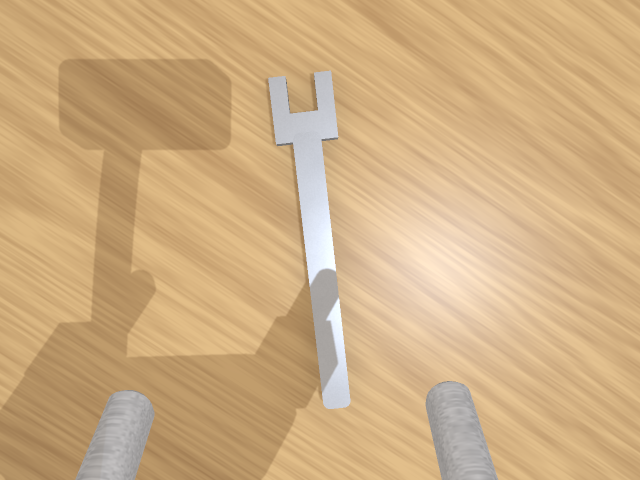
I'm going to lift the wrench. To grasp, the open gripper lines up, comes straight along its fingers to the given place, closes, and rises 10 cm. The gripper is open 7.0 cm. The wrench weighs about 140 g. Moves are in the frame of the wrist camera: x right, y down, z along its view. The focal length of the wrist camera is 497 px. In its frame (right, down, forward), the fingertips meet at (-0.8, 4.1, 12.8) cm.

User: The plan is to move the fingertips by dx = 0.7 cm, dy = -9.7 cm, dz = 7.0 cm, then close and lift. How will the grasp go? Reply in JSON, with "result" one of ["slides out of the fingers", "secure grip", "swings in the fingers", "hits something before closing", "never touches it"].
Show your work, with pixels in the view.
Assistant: Open fingertips: (228, 103) and (404, 98)
Their height above the table: 3.6 cm
Way in: clear.
Between the pads: nothing. They close 2.8 cm short of it.
Answer: {"result": "never touches it"}
